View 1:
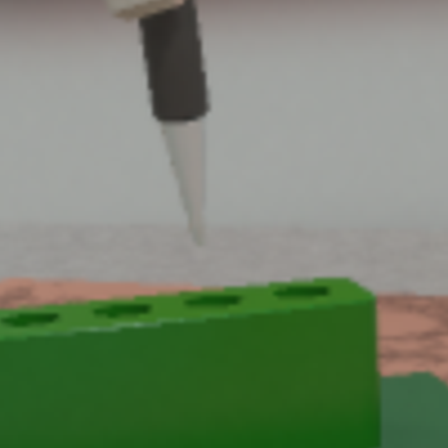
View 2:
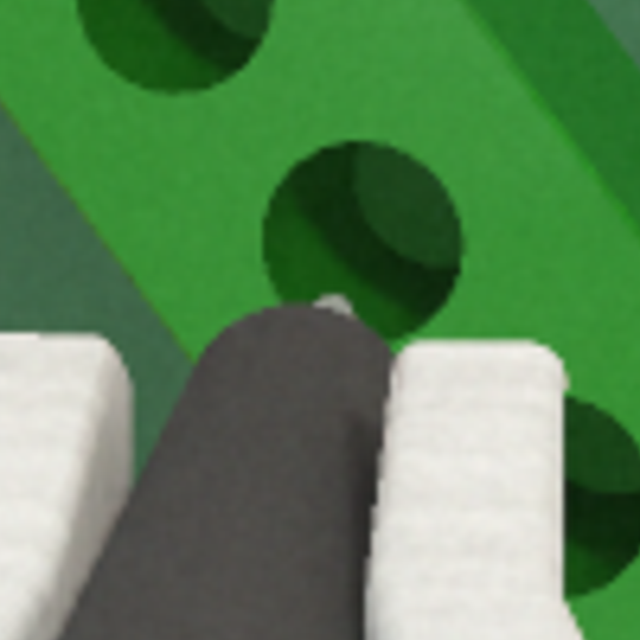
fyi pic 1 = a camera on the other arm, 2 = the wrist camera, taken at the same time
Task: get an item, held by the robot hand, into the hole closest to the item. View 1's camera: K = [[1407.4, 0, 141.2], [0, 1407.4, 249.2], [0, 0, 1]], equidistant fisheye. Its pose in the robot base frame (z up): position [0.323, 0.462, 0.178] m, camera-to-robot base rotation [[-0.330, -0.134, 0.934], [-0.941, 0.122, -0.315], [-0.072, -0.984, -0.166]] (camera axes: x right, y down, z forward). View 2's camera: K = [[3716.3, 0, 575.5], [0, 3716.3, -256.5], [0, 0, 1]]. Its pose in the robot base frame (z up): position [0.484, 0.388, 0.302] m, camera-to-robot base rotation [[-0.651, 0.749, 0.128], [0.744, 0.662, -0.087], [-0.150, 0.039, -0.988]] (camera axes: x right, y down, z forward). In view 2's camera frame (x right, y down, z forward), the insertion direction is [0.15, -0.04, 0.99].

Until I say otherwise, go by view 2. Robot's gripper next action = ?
Tilt the item's tail end 9° left, pivoting on its tip. Shift the item 1.4 mm up in the image. Then slide it straight in.
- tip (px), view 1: (199, 244)
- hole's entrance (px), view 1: (213, 301)
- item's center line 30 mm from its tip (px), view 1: (174, 61)
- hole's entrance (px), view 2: (361, 243)
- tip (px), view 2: (333, 312)
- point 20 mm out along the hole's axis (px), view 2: (262, 325)
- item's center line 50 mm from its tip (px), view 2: (232, 615)
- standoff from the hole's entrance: 9.5 mm
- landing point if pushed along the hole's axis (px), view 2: (376, 274)
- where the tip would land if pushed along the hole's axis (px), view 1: (203, 301)
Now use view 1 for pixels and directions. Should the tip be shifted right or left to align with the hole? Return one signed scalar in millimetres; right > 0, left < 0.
1.6
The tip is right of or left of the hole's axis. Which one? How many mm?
left, 1.6 mm
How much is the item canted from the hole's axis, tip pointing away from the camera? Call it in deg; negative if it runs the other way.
8
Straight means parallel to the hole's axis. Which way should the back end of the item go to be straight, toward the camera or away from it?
Away from the camera, by 8°.
